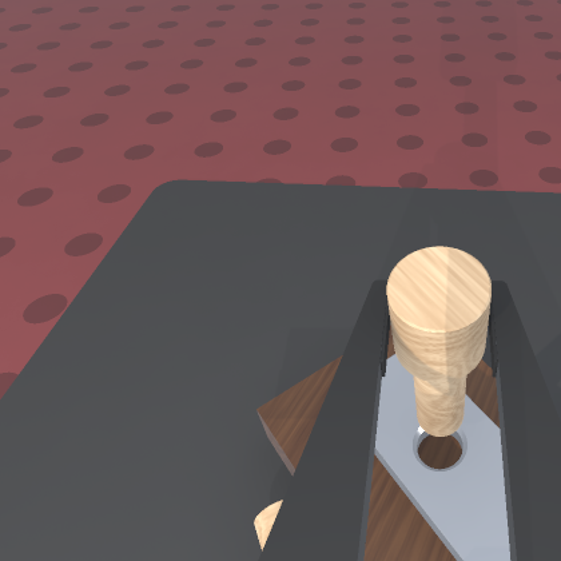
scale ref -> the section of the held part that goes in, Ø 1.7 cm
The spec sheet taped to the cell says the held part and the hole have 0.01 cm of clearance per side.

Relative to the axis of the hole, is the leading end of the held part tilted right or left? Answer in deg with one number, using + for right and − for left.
0.5
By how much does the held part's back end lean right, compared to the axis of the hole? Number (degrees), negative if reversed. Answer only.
-0.5
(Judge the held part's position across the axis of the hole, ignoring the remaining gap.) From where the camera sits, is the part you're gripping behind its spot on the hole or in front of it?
Behind
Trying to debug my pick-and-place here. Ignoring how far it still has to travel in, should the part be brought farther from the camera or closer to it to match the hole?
Closer
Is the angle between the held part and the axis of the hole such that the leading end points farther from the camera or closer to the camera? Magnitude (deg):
7.1 degrees farther
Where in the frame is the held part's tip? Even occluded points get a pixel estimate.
[440, 413]
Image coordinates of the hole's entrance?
[440, 444]
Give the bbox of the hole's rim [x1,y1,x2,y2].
[416, 422, 463, 467]
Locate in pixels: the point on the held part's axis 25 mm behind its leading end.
[440, 381]
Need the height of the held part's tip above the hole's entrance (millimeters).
13.9
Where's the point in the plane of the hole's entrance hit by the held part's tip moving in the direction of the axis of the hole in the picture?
[440, 432]
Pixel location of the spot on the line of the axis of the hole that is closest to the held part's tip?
[440, 425]
